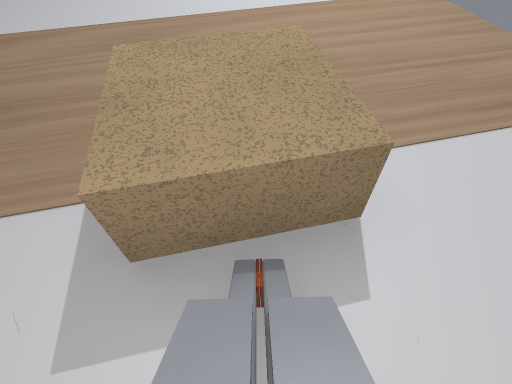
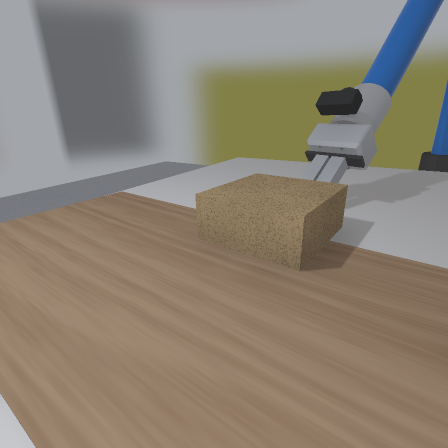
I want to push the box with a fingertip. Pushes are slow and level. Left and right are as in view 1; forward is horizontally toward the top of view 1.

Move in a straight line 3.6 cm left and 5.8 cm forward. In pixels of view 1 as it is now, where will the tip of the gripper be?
(198, 178)

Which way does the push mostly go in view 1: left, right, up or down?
up

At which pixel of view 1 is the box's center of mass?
(228, 124)

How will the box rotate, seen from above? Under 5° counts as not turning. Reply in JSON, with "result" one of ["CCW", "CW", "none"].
{"result": "CW"}

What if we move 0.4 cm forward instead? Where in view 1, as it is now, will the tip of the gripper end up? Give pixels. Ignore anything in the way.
(259, 259)
